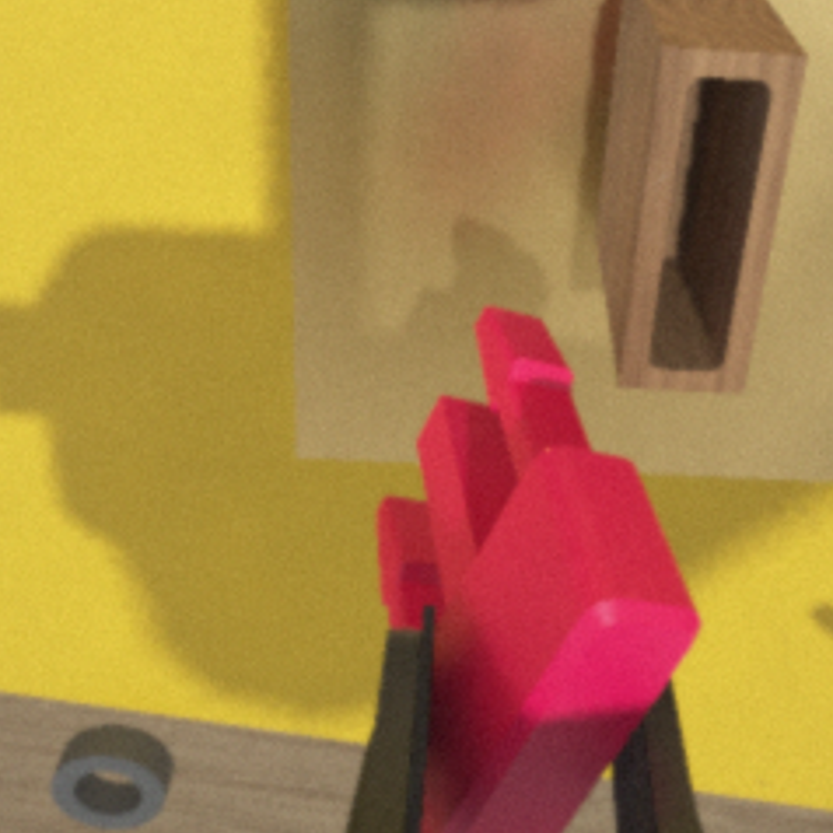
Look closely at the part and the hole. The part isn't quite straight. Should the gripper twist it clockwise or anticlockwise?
anticlockwise

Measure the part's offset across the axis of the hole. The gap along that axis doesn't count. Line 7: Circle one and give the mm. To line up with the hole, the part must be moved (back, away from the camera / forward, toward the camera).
Forward, toward the camera, 18.4 mm

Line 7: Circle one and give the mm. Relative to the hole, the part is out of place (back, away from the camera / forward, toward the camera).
Back, away from the camera, 18.4 mm

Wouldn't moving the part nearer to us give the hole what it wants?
Yes

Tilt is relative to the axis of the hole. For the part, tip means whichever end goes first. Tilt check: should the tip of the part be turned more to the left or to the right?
right

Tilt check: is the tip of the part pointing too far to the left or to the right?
left

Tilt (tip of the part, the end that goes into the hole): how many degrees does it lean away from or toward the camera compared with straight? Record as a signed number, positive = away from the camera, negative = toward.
-4°

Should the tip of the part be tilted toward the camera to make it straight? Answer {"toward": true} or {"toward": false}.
{"toward": false}

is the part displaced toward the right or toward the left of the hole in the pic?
toward the left

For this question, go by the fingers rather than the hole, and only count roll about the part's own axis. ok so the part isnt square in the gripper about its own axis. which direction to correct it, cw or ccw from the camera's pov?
ccw
